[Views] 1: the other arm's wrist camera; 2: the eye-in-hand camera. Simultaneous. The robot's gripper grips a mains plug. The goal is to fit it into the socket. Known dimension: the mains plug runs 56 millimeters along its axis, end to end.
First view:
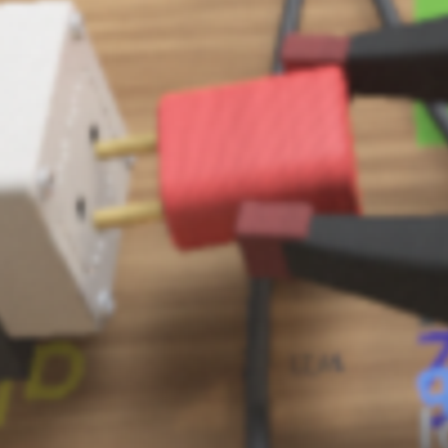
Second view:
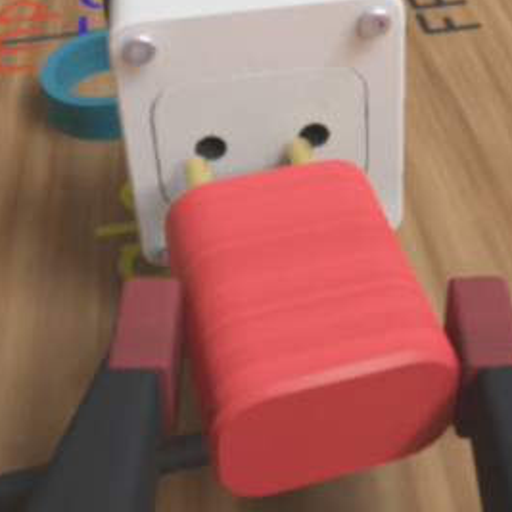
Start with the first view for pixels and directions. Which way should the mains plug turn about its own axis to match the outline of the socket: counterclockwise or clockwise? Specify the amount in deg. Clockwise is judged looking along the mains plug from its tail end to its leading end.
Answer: counterclockwise, 3°
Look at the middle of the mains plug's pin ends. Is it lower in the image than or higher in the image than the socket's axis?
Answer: lower
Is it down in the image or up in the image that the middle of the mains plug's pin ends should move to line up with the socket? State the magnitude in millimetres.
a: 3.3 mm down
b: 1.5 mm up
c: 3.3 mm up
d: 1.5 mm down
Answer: c
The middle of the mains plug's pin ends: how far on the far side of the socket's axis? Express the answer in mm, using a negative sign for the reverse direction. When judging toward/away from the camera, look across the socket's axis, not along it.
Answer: -0.9
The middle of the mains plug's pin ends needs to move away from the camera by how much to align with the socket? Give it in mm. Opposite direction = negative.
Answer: 0.9
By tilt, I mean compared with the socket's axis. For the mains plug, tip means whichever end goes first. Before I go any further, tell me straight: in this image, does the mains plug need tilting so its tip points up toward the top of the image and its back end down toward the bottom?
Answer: Yes
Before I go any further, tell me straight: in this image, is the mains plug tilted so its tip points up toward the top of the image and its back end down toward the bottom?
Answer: No
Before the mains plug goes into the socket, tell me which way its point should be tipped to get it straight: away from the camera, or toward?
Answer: Away
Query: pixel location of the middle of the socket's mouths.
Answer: x=87, y=171
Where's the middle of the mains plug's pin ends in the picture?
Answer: x=94, y=186
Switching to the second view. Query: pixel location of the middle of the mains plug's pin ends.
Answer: x=246, y=155
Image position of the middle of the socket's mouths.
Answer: x=262, y=142
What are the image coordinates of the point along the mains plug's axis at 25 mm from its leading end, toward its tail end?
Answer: x=281, y=256
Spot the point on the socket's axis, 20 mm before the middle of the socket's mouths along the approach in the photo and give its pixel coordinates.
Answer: x=275, y=221
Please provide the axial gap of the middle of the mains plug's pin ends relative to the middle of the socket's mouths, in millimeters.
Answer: 1.6 mm
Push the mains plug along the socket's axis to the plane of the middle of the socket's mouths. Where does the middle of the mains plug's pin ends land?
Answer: x=245, y=149
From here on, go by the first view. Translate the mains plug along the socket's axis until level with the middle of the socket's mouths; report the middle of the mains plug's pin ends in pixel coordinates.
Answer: x=87, y=186
